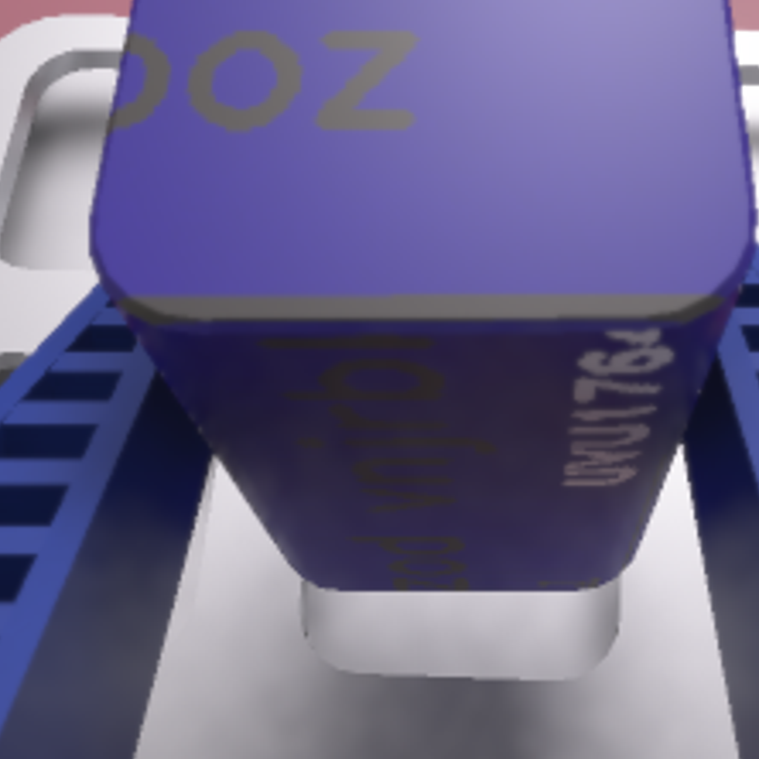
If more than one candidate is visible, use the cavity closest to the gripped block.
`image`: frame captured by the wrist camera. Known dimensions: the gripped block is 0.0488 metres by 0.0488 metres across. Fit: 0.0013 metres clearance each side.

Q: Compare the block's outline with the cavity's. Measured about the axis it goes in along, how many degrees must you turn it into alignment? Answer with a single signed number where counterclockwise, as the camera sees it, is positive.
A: -2.0 degrees
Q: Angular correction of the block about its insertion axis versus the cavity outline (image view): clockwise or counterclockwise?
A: clockwise
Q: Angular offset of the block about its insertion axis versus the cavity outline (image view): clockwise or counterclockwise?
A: counterclockwise
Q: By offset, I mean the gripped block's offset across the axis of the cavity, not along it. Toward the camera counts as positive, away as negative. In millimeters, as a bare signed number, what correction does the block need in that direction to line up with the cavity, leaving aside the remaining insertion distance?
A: 3.4
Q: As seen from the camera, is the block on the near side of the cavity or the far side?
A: far
